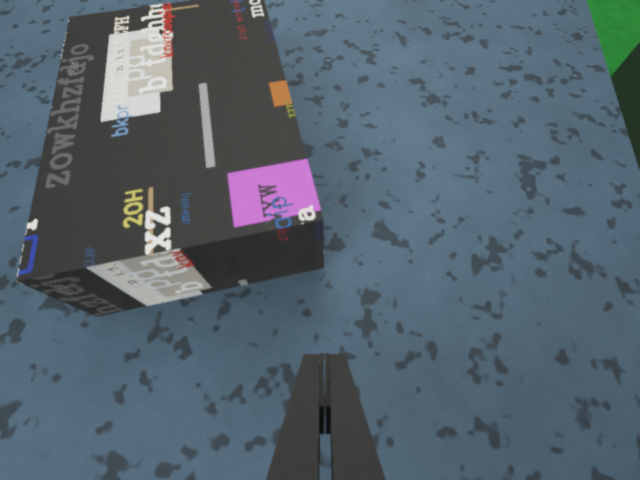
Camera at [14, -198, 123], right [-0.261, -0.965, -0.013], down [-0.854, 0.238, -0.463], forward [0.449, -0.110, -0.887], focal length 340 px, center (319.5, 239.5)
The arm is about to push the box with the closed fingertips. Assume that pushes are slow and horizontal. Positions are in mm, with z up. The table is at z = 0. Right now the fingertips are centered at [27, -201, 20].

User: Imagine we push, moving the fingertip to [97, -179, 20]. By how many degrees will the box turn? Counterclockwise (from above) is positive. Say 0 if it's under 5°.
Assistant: 0

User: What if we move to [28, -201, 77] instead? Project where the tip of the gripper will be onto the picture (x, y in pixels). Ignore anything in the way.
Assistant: [321, 299]

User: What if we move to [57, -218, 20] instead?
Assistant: [349, 258]
